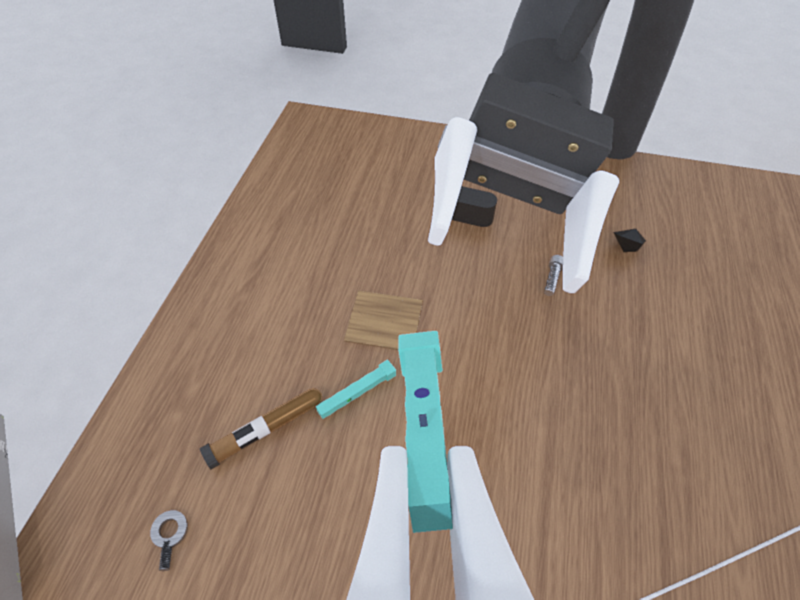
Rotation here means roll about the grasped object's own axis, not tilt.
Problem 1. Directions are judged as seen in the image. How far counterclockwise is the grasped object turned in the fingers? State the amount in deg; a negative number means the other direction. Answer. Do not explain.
+8

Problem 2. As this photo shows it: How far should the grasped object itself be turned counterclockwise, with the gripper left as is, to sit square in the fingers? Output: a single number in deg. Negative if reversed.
-8

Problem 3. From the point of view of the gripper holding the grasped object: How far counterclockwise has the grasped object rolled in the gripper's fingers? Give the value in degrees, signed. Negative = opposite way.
+8

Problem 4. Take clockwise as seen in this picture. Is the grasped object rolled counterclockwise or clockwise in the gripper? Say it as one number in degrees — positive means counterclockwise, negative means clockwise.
+8
